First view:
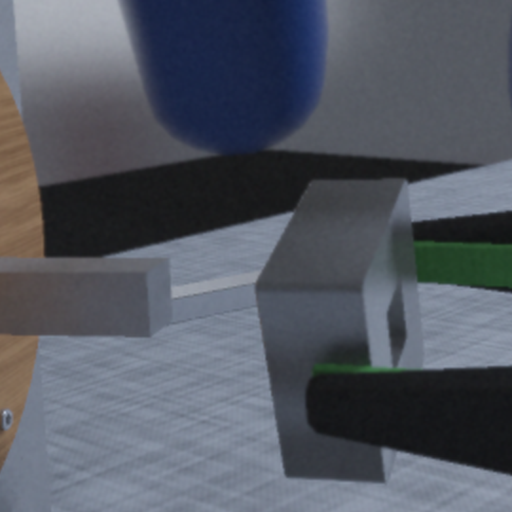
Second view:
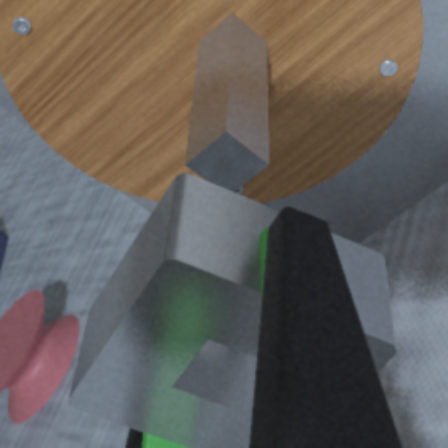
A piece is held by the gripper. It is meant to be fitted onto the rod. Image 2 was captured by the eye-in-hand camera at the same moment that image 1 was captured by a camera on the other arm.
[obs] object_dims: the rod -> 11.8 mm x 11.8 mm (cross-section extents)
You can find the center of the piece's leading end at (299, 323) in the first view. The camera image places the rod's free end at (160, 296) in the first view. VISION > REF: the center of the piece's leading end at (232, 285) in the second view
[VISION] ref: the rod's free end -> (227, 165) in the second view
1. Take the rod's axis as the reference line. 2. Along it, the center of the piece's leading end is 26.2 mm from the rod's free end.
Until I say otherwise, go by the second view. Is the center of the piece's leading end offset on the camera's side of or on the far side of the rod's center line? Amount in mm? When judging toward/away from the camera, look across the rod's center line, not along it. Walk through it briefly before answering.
The second view: leading end at (232, 285), rod at (227, 165)
The first view: leading end at (299, 323), rod at (160, 296)
Let g be the gap along the axis, d the offset away from the second view's camera, and s the offset to the right in the second view
s ≈ 2.0 mm
In the second view it looks 20.0 mm out along the axis: 0.65 g + 0.76 d - 0.01 s = 20.0
In the first view it looks 24.4 mm out along the axis: 0.94 g - 0.19 d + 0.29 s = 24.4
Solving: g = 26.1 mm, d = 4.0 mm
Answer: 4.0 mm to the far side

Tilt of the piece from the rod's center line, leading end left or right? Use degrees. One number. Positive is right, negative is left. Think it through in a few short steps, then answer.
Leading end at (232, 285)
10 mm back along its center line: (229, 335)
If it were straight, that would be at (231, 334)
The difference has a component of 1.5 px left
At about 6.17 px/mm, that's 1.5 / 6.17 = 0.2 mm
Its rear end leans asin(0.2 / 10) = 1° that way, so its leading end points right
Answer: 1

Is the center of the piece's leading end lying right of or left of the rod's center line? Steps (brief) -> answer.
Leading end at (232, 285), rod at (227, 165)
Gap along the axis ≈ 26.2 mm
Pushed straight on, it lands at (236, 180)
Its miss has a component of 10.0 px right
Scale that way ≈ 5.04 px/mm
Offset = 10.0 / 5.04 = 2.0 mm
Answer: Right

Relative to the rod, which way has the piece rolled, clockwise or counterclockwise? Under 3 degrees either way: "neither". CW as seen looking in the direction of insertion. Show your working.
Across its leading end, its midline runs from (130, 244) to (330, 323)
Matched to the rod, that would run from (148, 225) to (310, 339)
So it's rolled about 17° counterclockwise
Answer: Counterclockwise
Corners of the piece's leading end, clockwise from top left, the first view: (313, 176), (336, 354), (284, 483), (253, 283)
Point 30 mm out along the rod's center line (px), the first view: (321, 298)
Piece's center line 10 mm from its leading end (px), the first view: (354, 324)
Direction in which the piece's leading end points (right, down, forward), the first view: [-0.97, 0.01, 0.24]
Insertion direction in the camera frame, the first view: [-0.98, 0.02, 0.21]
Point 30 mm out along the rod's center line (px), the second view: (221, 286)
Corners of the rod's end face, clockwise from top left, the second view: (184, 165), (226, 131), (269, 164), (227, 197)
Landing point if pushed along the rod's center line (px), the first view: (158, 321)

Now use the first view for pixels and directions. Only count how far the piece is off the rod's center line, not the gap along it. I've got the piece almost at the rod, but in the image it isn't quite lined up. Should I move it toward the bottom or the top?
top

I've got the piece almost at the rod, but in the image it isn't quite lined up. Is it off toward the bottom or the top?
bottom

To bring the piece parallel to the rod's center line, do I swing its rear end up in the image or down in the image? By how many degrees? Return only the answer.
1 degree up

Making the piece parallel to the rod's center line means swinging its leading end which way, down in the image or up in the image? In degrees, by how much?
1 degree down
